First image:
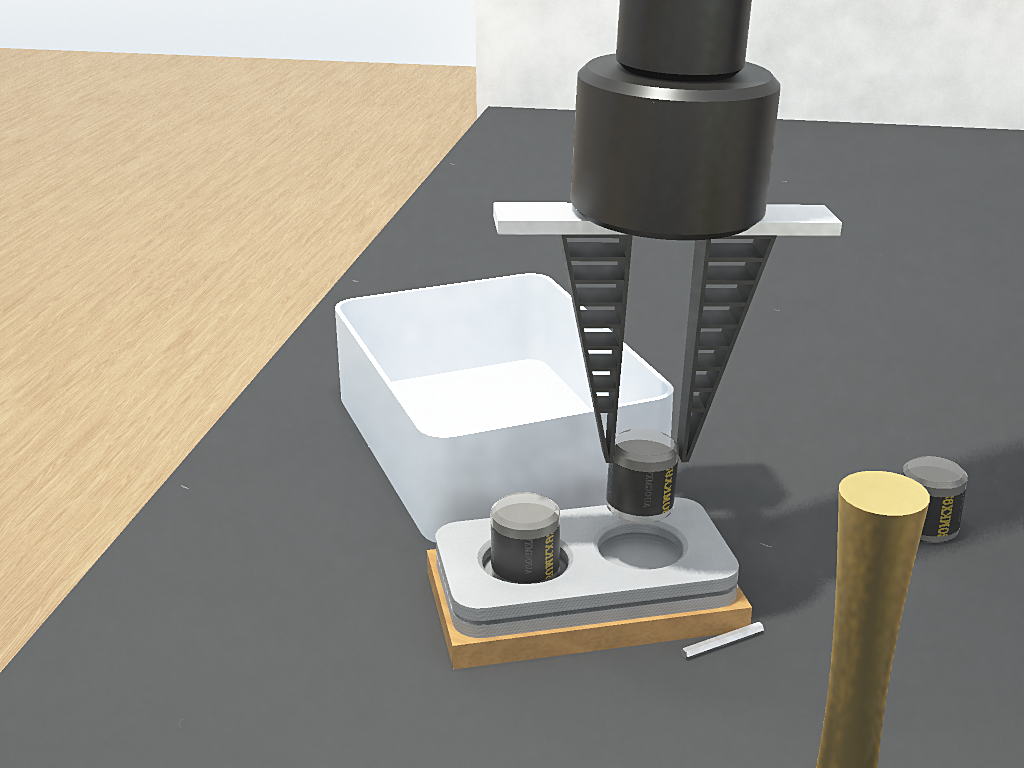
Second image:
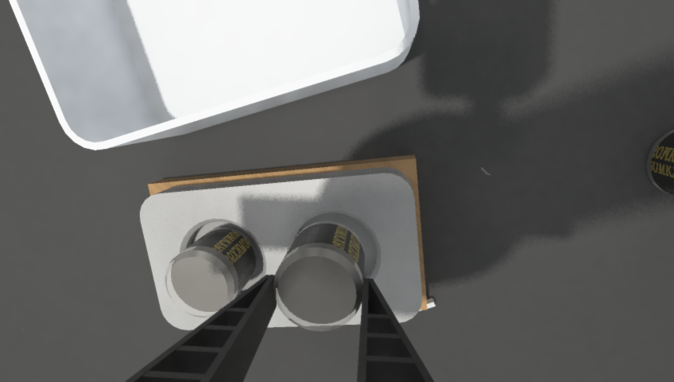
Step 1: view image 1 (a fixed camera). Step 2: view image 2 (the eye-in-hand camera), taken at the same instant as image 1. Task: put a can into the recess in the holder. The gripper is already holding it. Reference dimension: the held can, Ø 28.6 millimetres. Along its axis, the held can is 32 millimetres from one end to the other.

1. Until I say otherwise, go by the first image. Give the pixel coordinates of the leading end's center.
(639, 508)

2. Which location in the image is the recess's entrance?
(640, 543)

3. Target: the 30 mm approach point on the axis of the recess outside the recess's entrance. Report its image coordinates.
(643, 481)

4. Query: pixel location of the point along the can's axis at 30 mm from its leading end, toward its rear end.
(644, 446)

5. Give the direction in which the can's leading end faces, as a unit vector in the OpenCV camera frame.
[-0.04, 0.91, 0.42]

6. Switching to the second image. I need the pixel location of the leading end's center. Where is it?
(328, 254)

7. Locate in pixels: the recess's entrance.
(333, 255)

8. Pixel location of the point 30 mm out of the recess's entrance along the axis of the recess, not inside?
(321, 288)

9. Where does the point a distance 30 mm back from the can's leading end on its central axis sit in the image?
(317, 290)

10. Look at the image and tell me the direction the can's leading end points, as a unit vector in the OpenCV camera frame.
[0.09, -0.22, 0.97]

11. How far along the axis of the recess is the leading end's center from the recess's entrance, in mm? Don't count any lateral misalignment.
13.5 mm

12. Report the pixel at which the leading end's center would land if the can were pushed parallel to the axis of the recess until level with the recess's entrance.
(333, 242)

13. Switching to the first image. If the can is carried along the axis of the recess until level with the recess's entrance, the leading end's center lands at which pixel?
(637, 535)

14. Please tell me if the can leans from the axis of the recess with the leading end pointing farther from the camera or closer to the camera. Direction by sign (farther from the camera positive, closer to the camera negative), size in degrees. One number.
-1

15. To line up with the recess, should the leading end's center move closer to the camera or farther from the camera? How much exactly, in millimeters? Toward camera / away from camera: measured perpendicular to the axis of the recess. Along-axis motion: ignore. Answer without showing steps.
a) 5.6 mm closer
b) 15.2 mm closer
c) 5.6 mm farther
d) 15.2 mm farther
a

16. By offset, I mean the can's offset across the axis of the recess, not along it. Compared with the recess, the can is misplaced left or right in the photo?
Left

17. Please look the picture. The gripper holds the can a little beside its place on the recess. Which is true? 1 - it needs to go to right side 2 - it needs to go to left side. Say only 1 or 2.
1

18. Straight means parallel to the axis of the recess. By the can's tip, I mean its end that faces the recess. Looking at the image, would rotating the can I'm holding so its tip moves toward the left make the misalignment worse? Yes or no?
Yes

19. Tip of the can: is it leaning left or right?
Left.
